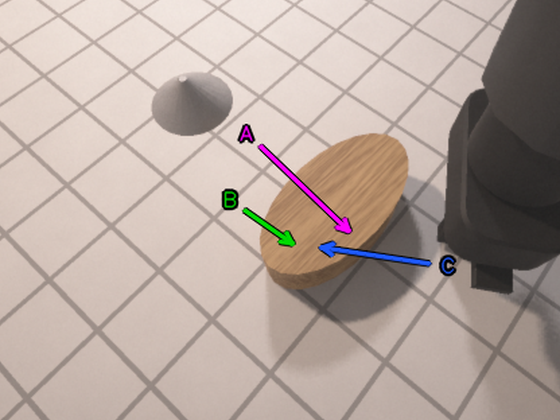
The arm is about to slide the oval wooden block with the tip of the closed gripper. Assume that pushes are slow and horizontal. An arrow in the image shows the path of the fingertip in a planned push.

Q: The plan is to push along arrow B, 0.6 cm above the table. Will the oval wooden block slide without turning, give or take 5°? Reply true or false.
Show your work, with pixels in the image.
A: The push goes from (245, 210) to (292, 243).
In the image, it goes mostly right.
The center of mass is at (336, 210). Projected to the push's height, it's at (335, 217).
The push's line passes below the center of mass.
Pushing right, below the center of mass, turns it counterclockwise.
Answer: false
